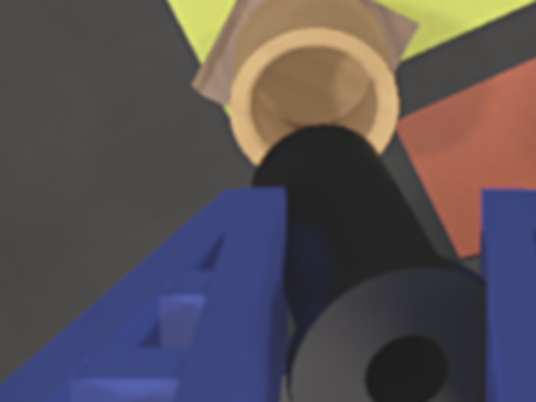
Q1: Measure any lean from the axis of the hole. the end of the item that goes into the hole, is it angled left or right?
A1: left

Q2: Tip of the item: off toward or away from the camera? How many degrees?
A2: Toward, 2°

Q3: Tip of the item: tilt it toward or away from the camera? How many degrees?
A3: Away, 2°
